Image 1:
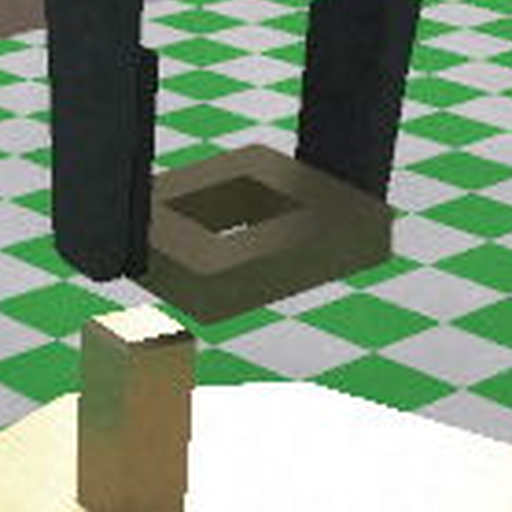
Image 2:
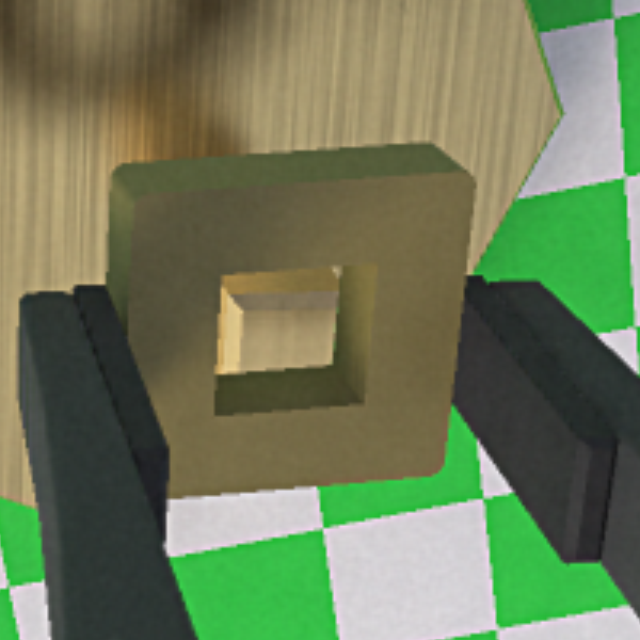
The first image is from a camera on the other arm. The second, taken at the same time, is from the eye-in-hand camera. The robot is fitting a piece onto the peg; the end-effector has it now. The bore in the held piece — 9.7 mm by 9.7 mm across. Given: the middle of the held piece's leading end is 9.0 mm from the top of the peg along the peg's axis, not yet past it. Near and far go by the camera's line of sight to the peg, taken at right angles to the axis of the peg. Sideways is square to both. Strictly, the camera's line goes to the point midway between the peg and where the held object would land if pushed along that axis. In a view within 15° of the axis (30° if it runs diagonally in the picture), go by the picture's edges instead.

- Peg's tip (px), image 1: (139, 323)
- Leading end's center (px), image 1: (233, 255)
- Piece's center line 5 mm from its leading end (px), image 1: (232, 204)
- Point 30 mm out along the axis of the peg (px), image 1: (156, 8)
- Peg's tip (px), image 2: (286, 351)
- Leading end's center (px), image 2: (264, 303)
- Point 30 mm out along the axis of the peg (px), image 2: (435, 619)
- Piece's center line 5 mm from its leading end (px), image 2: (294, 340)
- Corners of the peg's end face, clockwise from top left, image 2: (242, 310), (336, 308), (329, 391), (237, 393)
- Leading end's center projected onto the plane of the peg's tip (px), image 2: (231, 243)
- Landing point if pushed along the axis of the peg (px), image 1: (226, 345)
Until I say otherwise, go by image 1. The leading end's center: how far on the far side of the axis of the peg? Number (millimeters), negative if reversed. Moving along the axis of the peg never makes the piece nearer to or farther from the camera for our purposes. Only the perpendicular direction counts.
-4.3
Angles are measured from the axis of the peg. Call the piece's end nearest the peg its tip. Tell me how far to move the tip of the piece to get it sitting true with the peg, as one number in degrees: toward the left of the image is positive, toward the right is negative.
5°
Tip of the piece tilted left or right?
Right
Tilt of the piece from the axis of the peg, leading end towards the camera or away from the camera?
Away
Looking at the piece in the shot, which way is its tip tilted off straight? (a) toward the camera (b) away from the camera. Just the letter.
b
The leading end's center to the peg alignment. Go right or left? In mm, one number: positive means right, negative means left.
-8.5
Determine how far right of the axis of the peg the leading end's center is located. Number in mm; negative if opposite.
+8.5
